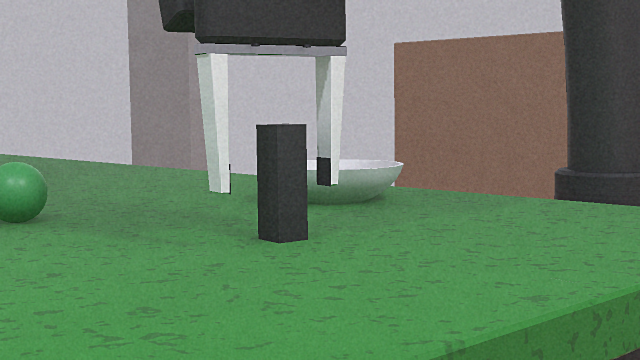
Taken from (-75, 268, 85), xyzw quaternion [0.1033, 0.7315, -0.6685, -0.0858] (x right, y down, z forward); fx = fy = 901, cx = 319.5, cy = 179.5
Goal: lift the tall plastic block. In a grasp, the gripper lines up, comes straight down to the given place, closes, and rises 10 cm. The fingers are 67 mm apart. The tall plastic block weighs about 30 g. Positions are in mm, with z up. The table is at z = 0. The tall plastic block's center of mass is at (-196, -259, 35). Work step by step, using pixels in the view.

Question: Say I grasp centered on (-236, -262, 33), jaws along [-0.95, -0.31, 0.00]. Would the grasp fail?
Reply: Open fingertips: (298, 186) and (386, 179)
Their height above the table: 33 mm
Way in: a finger hits the tall plastic block at (290, 124).
Answer: Yes.
